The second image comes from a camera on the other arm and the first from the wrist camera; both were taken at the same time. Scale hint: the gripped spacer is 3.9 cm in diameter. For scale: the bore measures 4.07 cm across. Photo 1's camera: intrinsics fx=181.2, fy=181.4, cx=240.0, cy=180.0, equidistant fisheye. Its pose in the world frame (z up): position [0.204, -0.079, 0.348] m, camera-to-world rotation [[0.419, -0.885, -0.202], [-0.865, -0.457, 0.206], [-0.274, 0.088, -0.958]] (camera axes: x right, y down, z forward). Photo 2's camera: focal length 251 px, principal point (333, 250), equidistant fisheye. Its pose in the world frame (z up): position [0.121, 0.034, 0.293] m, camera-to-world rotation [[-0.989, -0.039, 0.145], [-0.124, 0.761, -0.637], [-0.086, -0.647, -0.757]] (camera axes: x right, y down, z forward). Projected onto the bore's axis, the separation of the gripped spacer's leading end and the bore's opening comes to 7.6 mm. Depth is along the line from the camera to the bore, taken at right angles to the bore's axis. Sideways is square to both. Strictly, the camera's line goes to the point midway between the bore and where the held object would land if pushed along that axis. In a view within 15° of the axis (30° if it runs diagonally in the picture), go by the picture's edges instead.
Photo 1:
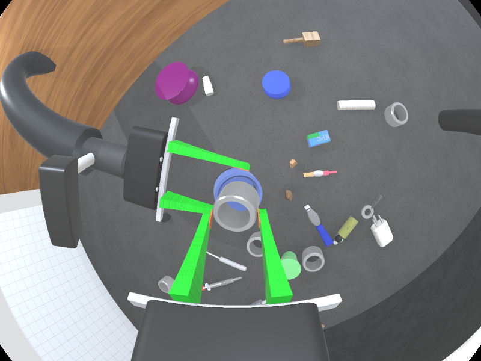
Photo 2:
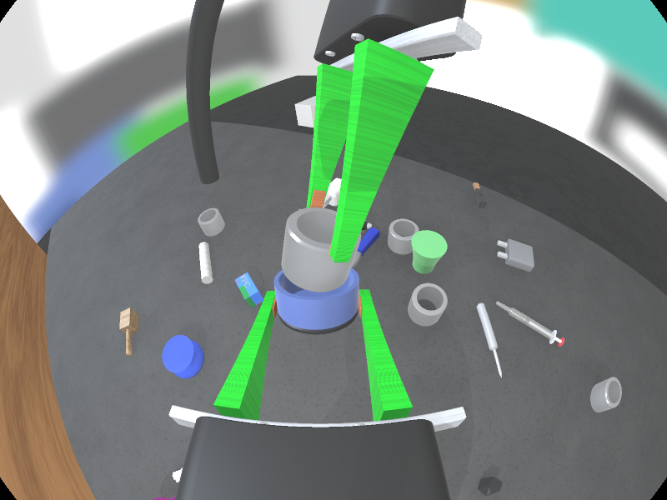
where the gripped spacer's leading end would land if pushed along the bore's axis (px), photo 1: (238, 195)
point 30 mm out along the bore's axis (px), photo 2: (314, 228)
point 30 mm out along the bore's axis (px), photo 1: (244, 209)
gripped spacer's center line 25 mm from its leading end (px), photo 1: (234, 213)
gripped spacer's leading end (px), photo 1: (239, 198)
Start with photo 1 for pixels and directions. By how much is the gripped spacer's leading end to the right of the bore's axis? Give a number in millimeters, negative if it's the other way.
-0.3
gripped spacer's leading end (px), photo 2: (315, 266)
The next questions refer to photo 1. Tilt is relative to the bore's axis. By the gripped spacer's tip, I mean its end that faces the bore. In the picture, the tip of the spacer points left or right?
right
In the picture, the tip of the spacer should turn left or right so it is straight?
left
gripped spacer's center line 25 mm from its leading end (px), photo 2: (323, 231)
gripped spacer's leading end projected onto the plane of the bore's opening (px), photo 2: (315, 277)
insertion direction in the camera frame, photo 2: [0.01, 0.94, 0.35]
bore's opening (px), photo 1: (238, 196)
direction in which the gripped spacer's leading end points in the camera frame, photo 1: [0.18, -0.42, 0.89]
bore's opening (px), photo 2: (316, 277)
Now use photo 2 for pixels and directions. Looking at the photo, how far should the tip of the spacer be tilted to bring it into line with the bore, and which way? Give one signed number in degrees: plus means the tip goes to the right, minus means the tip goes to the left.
12°
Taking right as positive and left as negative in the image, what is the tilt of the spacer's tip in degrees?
-12°
